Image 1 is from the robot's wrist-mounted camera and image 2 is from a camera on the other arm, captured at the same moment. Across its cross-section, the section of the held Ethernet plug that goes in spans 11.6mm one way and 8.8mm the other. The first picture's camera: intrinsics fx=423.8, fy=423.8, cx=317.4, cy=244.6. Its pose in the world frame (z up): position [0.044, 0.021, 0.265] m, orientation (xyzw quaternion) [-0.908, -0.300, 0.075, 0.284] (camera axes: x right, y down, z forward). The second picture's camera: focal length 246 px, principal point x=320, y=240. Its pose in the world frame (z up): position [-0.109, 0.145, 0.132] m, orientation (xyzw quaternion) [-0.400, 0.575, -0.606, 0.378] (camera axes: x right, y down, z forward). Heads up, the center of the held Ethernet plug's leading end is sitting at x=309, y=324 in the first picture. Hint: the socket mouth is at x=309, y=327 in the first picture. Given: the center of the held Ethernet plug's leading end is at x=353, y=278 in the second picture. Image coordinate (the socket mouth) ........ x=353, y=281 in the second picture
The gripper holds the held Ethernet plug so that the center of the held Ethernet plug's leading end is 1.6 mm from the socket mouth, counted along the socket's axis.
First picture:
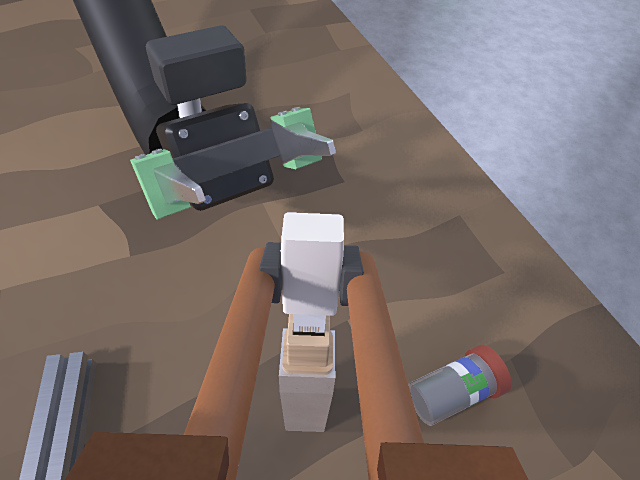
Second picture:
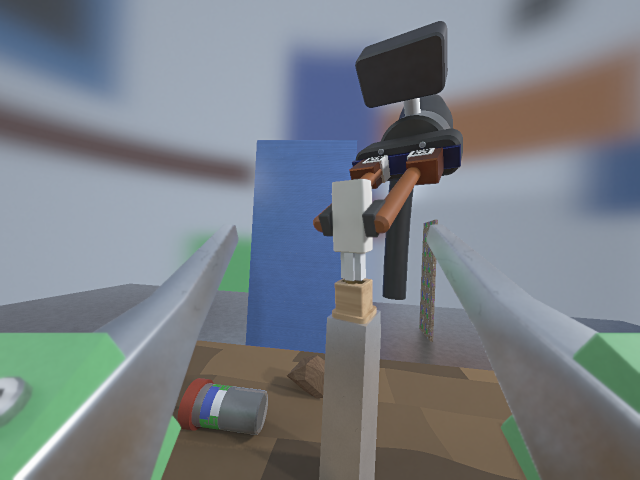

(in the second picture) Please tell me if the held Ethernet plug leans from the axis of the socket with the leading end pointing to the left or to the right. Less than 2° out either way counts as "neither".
neither
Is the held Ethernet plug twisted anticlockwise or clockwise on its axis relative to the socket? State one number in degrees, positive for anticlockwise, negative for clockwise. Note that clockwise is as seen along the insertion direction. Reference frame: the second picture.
0
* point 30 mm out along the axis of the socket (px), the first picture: x=311, y=277
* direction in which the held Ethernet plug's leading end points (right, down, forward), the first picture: [-0.04, 0.69, 0.73]
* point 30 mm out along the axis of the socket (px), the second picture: x=352, y=226
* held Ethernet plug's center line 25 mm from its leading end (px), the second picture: x=352, y=232
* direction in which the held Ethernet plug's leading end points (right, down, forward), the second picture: [0.04, 0.99, 0.12]
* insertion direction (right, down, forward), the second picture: [0.04, 0.99, 0.12]
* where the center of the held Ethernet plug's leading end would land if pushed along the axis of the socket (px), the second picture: x=353, y=281
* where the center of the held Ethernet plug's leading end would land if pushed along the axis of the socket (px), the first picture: x=309, y=327
